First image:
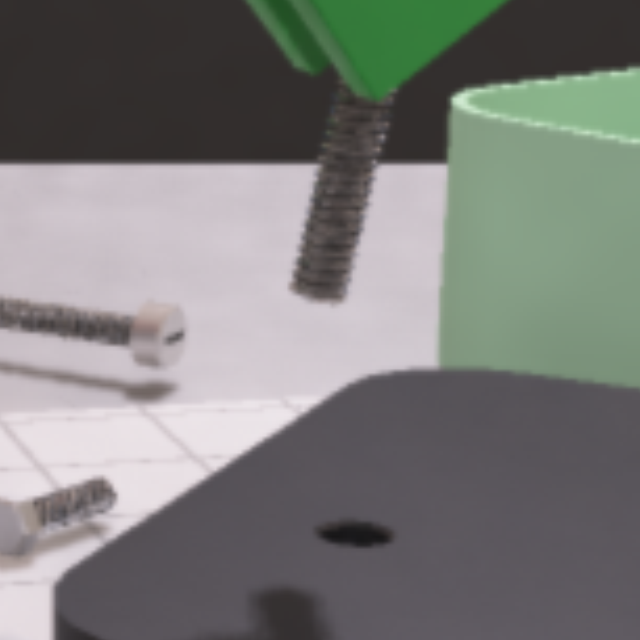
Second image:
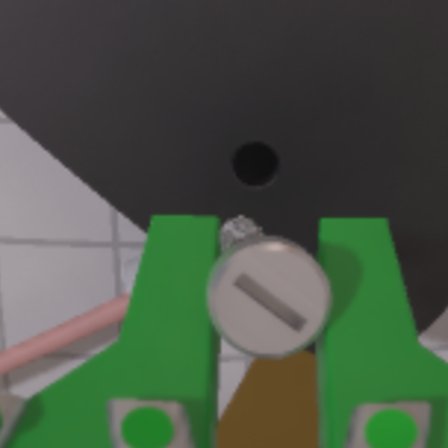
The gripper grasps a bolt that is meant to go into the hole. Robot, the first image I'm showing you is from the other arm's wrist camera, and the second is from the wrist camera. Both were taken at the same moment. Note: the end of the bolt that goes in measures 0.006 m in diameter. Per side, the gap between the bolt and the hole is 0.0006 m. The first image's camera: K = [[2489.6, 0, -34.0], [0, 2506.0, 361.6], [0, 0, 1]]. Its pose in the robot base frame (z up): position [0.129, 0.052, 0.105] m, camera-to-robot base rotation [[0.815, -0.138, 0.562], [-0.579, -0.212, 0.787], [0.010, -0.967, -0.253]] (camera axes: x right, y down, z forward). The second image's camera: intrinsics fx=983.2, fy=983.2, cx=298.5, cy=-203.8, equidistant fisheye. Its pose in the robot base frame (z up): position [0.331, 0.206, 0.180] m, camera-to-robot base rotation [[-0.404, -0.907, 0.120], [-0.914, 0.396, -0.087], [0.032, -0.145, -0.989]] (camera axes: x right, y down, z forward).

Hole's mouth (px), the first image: (355, 533)
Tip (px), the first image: (316, 295)
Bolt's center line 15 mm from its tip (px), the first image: (351, 147)
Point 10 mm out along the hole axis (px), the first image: (360, 437)
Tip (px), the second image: (240, 237)
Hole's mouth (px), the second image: (255, 165)
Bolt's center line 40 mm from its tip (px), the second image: (267, 294)
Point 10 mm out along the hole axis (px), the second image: (254, 180)
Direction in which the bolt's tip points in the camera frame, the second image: [-0.12, 0.30, 0.95]
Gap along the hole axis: 24.1 mm
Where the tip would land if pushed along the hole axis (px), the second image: (244, 193)
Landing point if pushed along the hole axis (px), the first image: (305, 530)
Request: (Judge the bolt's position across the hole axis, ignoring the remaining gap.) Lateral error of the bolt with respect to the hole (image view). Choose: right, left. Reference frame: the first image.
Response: Left
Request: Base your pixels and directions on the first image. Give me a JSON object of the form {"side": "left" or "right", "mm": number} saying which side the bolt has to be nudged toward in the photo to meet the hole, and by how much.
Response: {"side": "right", "mm": 4.9}
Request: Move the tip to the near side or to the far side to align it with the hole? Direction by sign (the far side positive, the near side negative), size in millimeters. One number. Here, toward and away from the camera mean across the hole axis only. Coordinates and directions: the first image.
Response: 0.0
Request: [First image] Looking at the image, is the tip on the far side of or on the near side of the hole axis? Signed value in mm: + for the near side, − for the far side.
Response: 0.0
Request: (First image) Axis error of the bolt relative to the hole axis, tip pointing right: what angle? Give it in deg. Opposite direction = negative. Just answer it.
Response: -10.4
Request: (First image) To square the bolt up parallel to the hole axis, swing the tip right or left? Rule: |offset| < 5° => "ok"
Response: Right
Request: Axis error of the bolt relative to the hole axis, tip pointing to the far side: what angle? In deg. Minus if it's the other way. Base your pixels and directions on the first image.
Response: 1.8
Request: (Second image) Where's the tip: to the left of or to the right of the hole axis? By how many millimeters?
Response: Left, 1.8 mm
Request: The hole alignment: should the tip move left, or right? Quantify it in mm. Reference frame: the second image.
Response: Right, 1.8 mm
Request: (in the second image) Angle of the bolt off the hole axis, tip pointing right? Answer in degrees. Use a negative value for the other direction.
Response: -5.2
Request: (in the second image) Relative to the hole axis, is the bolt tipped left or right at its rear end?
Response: Right
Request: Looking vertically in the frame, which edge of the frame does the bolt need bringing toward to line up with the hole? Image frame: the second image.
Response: The top edge
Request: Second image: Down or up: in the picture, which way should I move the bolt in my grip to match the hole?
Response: up
